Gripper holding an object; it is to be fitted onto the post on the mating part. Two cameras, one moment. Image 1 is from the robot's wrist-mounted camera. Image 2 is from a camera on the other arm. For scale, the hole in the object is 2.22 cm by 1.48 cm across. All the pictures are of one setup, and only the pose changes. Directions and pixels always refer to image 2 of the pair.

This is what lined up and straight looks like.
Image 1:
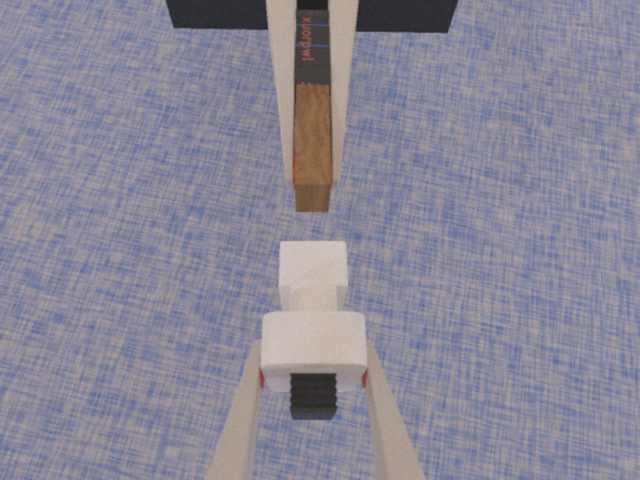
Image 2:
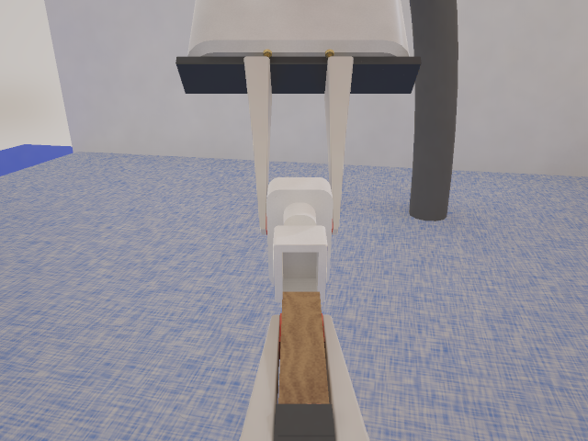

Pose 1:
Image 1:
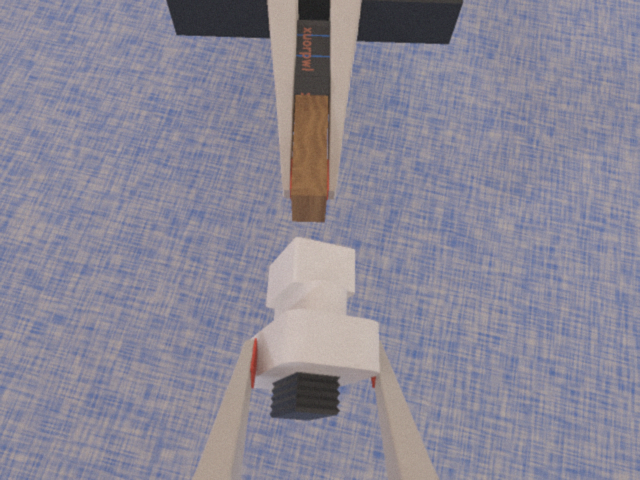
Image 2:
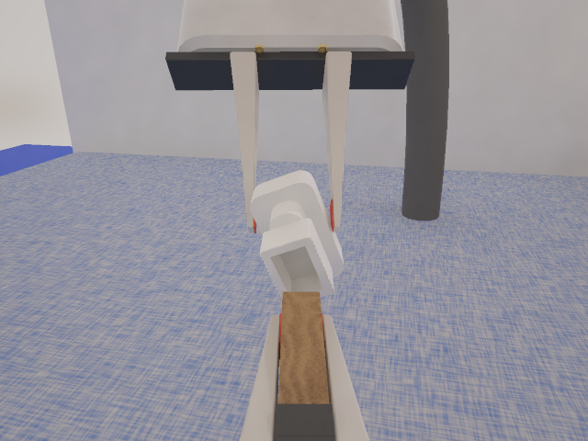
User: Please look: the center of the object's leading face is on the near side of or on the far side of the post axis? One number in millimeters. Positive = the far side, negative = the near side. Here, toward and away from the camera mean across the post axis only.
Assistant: -3
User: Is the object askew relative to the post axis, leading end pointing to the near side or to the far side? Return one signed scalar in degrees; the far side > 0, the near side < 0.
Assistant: 0
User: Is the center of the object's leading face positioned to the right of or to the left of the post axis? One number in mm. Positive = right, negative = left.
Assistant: -1
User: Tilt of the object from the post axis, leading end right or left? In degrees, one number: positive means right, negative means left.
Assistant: -1

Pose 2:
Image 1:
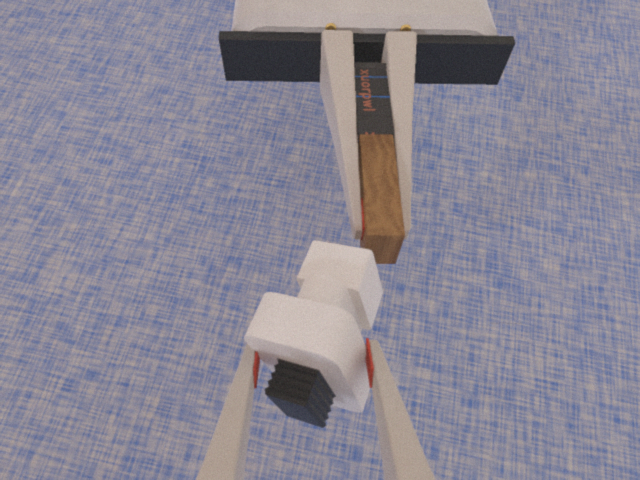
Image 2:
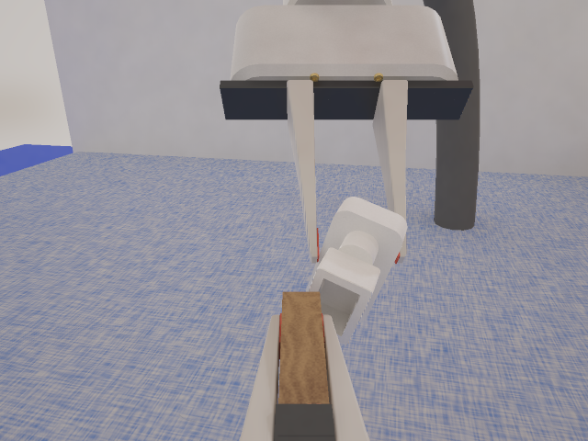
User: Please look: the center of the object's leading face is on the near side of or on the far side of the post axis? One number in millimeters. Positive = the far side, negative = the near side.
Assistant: 3
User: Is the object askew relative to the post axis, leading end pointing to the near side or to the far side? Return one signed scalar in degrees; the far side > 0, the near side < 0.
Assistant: -2
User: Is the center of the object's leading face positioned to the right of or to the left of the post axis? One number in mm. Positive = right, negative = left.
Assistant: 12
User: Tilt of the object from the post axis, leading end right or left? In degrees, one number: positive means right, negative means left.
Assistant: -20
